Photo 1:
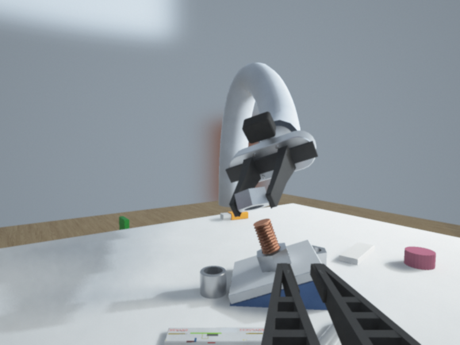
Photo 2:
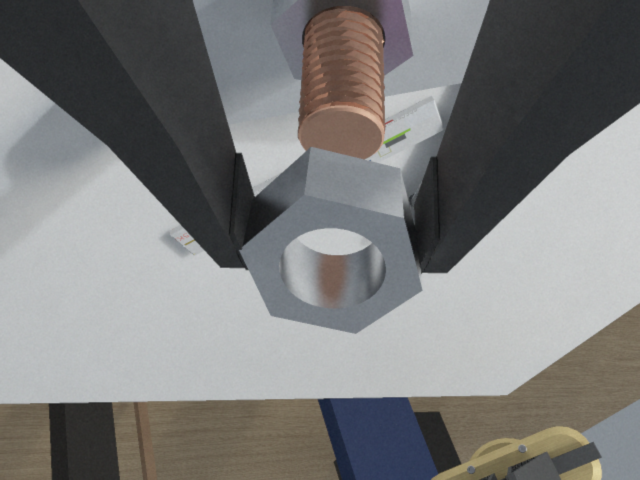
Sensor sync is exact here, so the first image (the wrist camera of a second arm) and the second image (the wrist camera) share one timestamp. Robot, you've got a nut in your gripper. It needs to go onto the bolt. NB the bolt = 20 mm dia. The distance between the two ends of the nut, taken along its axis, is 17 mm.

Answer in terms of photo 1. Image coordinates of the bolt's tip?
(261, 221)
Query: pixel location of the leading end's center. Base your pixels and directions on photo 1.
(254, 207)
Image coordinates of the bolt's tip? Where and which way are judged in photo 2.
(341, 139)
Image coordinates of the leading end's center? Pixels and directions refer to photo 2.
(335, 218)
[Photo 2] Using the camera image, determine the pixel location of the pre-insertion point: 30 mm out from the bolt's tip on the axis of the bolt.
(338, 255)
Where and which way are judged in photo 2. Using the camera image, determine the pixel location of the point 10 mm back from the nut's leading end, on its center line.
(333, 247)
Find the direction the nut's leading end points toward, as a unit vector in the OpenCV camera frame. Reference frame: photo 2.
[0.06, -0.63, 0.78]
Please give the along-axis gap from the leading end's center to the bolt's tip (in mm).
17.6
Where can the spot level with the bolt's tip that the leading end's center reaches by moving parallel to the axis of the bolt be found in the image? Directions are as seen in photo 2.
(337, 154)
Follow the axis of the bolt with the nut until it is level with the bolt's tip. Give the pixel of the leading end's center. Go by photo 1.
(259, 223)
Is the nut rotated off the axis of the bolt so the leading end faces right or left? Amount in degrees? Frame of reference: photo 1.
5 deg left
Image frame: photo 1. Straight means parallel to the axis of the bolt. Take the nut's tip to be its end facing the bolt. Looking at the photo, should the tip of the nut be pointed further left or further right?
It should be pointed further right.
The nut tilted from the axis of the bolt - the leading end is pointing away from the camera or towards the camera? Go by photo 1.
Towards
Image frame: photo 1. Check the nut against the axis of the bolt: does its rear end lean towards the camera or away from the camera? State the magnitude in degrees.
19 deg away
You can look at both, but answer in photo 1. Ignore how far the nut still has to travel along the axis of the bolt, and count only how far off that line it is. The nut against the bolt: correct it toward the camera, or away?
away
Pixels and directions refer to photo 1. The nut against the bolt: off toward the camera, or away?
toward the camera
